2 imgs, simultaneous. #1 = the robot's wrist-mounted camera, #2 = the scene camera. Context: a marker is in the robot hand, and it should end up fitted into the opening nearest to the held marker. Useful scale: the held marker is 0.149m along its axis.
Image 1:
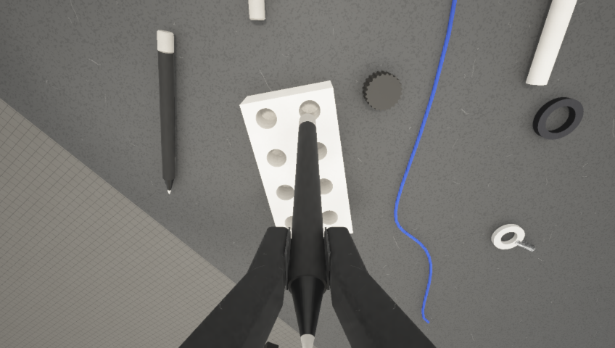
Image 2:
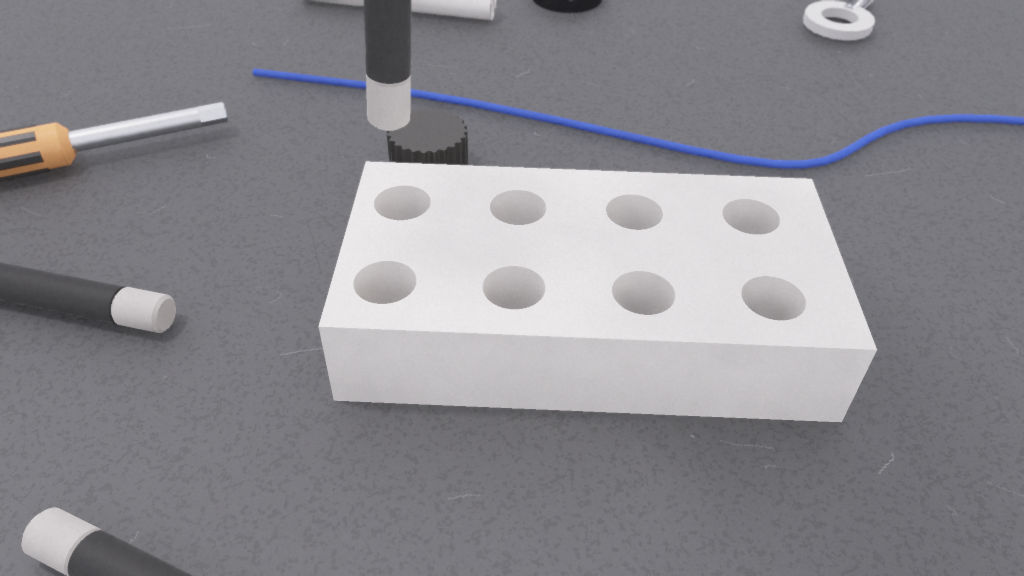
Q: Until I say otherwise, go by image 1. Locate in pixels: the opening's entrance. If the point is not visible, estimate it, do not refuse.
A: (309, 110)

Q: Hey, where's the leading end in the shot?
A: (307, 120)

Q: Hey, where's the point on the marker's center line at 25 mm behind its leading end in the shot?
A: (307, 136)

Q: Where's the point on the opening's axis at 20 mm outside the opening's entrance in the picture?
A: (309, 118)

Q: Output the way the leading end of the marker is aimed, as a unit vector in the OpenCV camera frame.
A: [0.00, -0.54, 0.84]

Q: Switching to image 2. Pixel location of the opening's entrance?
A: (402, 202)

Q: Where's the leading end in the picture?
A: (388, 120)

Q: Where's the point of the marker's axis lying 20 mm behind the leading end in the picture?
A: (388, 54)

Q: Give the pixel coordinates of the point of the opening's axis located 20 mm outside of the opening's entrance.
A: (397, 146)

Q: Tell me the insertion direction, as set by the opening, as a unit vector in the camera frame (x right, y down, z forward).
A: [-0.02, 0.72, 0.69]

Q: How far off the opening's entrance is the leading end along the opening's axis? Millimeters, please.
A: 29.3 mm

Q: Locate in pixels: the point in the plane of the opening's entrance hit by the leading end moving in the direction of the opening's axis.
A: (397, 205)

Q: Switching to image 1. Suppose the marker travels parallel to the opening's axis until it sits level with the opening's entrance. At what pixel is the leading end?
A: (307, 109)

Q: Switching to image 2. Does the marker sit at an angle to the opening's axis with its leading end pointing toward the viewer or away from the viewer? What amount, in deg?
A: 1° away

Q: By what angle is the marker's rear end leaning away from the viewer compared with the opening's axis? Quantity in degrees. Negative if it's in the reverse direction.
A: -1

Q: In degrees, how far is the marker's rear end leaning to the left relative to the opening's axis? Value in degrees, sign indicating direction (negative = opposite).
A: -4

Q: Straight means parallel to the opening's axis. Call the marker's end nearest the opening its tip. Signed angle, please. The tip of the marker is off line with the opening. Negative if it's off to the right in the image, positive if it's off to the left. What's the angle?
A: 4°

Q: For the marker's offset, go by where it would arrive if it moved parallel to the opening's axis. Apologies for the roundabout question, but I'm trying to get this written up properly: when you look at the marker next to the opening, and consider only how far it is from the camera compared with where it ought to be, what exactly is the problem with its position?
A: It's too close to the camera

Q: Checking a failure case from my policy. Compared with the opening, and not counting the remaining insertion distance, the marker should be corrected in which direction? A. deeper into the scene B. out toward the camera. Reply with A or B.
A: A

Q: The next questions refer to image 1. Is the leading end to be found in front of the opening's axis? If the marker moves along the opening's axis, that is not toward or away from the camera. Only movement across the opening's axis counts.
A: Yes

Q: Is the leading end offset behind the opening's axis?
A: No
